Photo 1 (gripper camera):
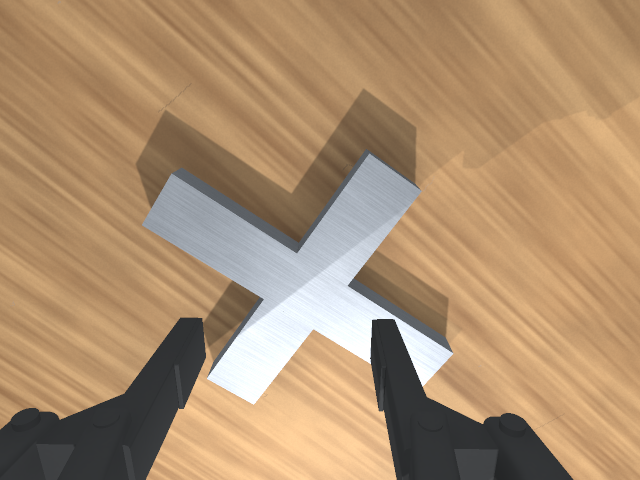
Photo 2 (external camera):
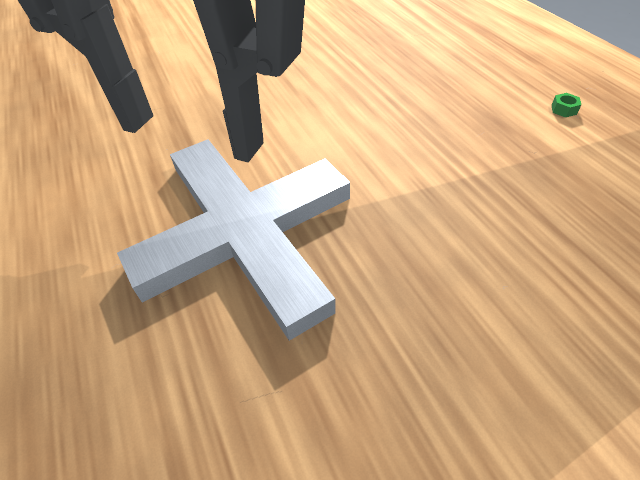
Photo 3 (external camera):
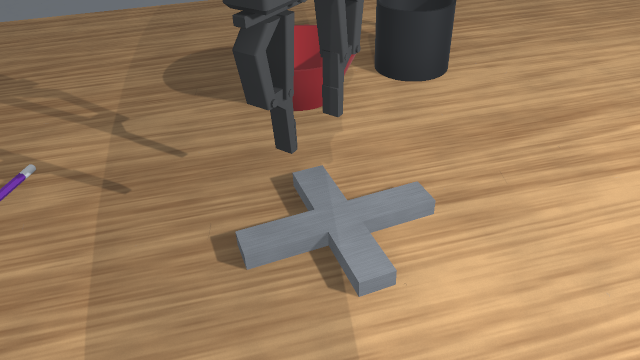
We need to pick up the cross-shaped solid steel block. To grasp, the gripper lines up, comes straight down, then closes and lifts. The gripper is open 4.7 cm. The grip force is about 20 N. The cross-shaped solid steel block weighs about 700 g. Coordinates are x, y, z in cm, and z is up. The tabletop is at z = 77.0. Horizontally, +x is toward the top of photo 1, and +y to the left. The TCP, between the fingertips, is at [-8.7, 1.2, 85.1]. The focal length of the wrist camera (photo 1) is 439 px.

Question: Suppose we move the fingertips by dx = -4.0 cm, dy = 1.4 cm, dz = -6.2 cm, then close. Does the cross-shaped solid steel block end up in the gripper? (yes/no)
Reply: no

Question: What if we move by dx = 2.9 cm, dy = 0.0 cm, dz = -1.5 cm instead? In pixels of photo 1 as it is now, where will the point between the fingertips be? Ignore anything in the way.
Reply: [289, 224]

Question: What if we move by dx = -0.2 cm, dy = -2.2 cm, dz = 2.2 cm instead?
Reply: [374, 397]

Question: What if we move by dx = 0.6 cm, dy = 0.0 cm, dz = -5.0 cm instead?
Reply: [297, 254]

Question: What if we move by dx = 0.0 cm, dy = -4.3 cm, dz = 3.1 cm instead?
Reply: [477, 418]

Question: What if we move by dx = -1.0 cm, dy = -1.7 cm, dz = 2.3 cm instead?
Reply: [351, 427]

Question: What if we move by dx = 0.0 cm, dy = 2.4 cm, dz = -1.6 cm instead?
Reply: [215, 310]

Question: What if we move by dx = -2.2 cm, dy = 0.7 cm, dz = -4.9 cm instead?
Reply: [282, 319]

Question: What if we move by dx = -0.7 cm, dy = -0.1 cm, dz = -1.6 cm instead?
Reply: [294, 330]
